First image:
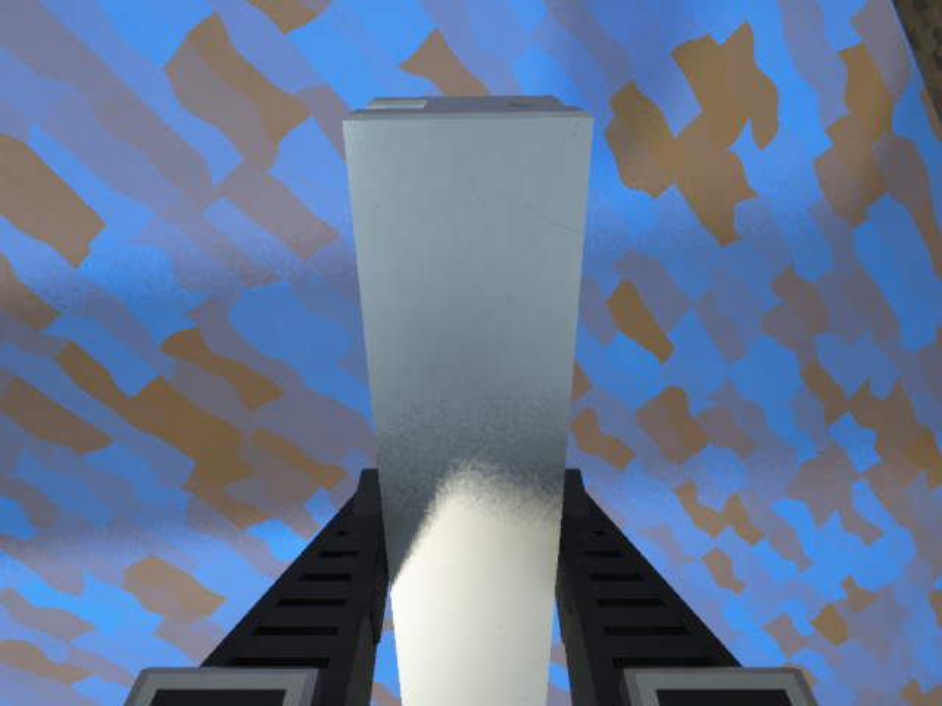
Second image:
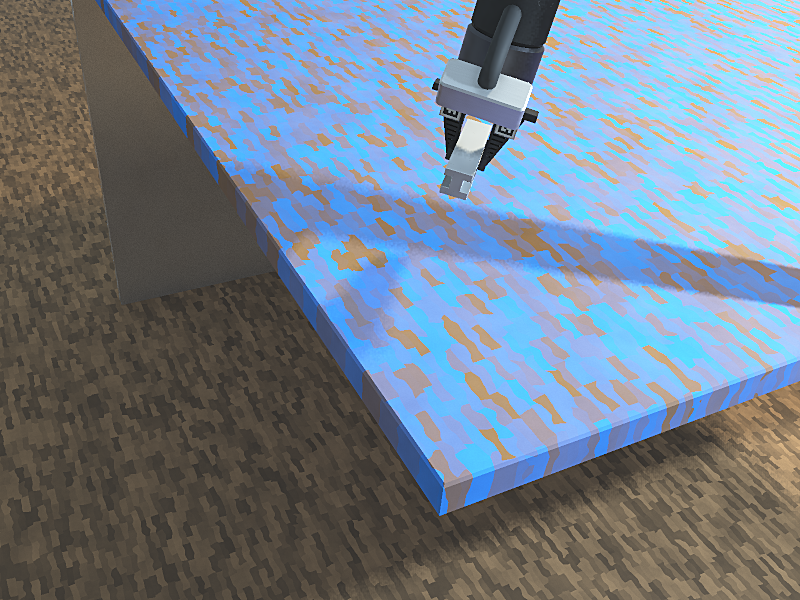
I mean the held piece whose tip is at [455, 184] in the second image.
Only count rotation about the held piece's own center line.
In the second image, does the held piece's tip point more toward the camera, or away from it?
Toward

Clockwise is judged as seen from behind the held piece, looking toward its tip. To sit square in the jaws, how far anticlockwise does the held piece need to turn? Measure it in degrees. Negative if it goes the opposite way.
+1.8
